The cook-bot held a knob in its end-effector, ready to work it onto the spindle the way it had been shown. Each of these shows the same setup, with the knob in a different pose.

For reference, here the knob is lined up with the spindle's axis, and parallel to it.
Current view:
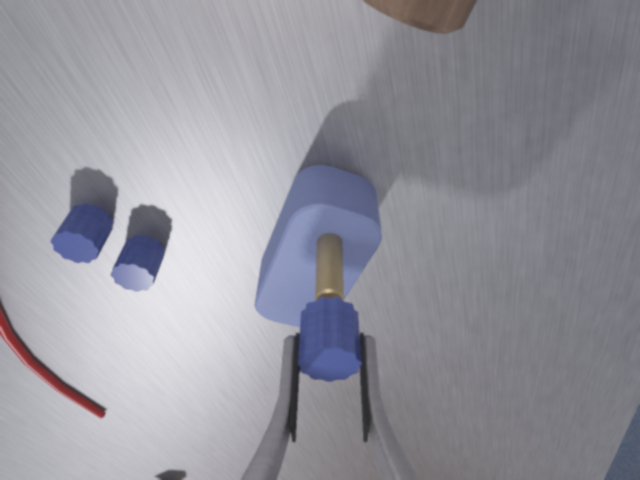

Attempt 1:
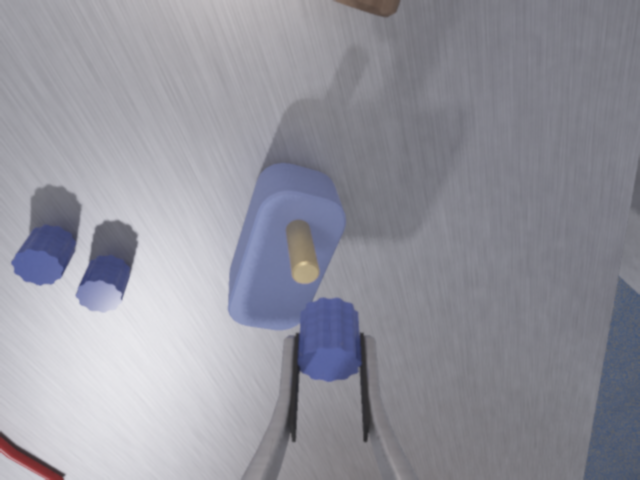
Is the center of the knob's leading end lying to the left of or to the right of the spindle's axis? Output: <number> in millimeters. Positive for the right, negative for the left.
+4.5
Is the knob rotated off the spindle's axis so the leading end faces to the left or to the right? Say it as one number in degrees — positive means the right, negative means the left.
+10.0
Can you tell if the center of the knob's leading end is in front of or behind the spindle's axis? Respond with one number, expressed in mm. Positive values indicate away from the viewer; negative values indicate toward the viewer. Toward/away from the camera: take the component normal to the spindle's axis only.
+3.9
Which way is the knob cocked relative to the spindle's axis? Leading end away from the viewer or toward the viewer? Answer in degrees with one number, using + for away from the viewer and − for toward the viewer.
-7.1

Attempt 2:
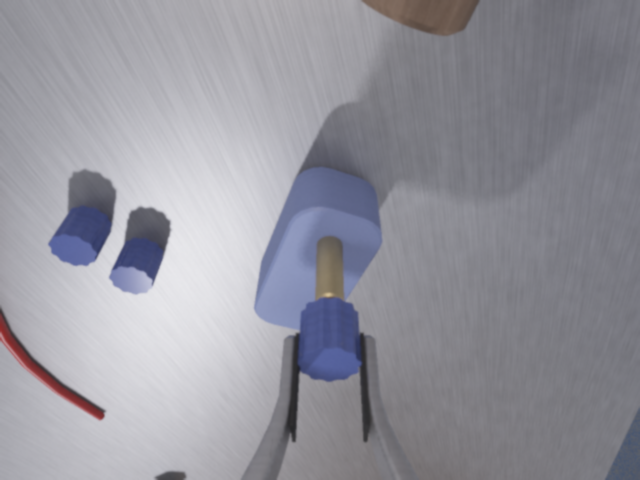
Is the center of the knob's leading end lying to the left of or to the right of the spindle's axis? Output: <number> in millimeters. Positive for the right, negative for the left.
0.0
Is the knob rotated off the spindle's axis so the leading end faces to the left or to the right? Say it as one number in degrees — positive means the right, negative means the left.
0.0
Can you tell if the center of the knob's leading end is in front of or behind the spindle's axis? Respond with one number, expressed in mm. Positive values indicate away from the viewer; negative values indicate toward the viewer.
+0.1
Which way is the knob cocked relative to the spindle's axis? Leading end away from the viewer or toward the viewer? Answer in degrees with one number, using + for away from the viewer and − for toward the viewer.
+0.1

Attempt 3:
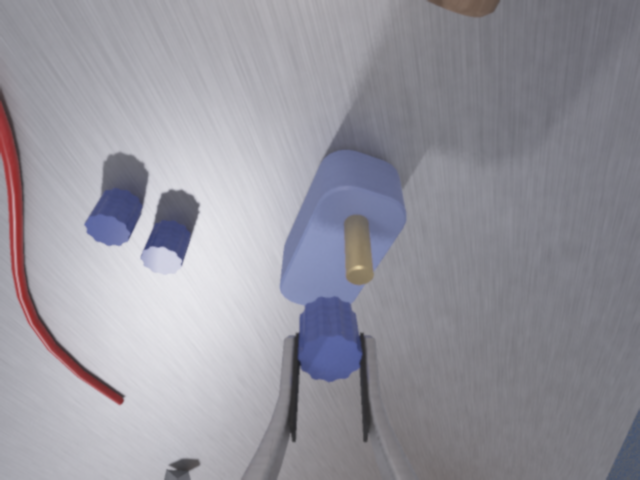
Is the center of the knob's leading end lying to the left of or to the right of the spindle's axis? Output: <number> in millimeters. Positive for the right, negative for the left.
-10.0
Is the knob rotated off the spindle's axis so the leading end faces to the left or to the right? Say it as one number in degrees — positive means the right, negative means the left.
-3.1
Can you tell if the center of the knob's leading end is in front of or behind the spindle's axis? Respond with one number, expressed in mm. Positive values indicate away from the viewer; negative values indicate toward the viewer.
+2.5
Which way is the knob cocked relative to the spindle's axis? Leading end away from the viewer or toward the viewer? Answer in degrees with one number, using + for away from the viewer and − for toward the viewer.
+13.1

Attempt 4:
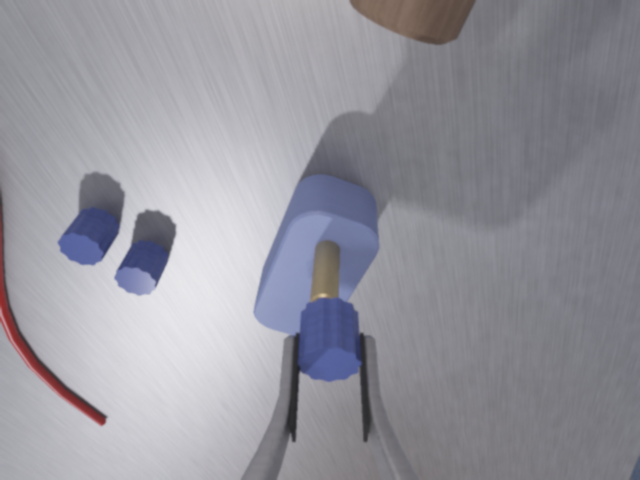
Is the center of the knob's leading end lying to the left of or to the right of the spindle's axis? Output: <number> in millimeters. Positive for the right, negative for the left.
+1.8
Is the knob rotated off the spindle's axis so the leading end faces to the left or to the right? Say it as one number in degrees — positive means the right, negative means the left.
-2.3
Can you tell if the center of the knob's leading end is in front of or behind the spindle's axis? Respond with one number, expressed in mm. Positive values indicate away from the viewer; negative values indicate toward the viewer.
-1.8
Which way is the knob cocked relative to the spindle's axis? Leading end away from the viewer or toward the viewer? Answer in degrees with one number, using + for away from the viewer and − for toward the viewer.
-2.6

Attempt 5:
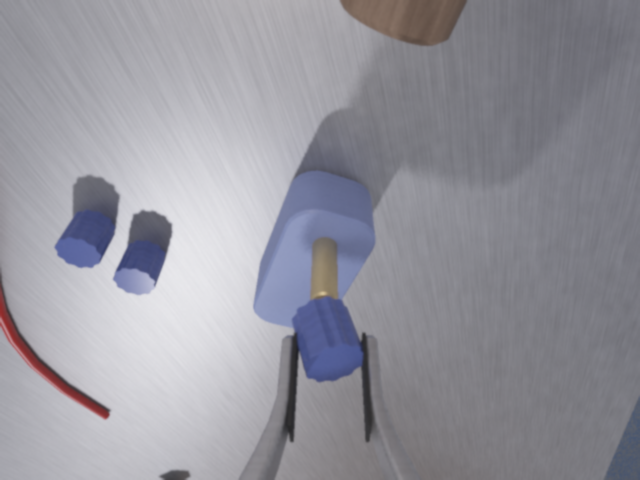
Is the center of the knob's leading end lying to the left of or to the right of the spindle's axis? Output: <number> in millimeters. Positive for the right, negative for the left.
-1.2
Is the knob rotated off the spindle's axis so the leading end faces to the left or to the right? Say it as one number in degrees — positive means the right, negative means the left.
-15.3
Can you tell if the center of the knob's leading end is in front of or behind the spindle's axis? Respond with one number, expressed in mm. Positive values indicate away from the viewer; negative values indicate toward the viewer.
-3.7
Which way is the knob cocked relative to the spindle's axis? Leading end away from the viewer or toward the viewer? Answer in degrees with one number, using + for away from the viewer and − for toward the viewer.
+1.1

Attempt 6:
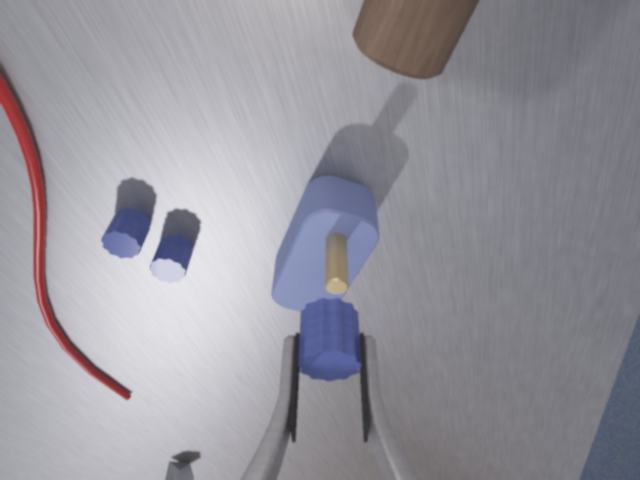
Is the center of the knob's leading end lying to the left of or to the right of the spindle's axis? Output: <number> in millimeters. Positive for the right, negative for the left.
-2.5
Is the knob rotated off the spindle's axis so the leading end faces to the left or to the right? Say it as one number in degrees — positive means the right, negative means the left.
-0.3
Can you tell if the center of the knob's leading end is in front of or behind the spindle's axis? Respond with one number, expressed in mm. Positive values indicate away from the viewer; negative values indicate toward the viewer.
-21.1
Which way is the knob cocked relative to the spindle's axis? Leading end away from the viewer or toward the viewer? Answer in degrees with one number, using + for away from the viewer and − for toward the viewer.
-3.7
